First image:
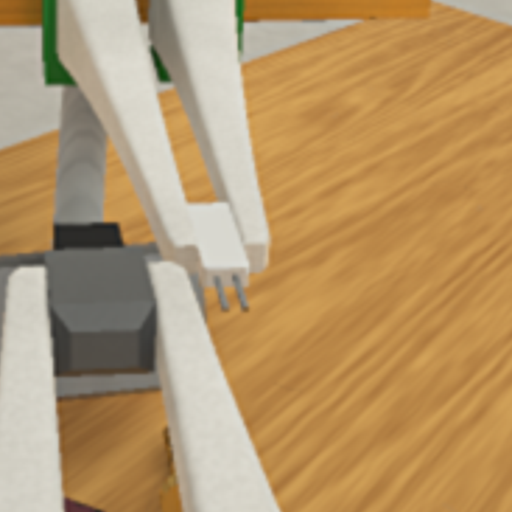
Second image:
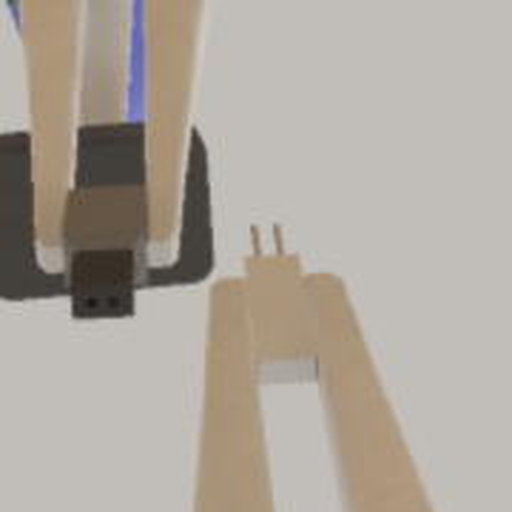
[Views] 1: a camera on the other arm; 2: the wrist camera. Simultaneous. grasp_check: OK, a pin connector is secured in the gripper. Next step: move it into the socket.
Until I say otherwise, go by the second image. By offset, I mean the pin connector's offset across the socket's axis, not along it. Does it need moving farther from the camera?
Yes.
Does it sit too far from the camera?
No.
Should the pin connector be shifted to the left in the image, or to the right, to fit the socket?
It should be shifted to the left.
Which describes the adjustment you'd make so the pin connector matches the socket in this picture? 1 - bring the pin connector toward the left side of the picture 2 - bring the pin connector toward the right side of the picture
1
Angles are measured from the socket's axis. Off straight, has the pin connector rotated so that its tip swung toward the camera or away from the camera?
Toward the camera
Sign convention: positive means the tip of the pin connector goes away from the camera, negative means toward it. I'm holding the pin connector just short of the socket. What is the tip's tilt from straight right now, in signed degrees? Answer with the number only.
-7.0
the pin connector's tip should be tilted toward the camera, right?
no
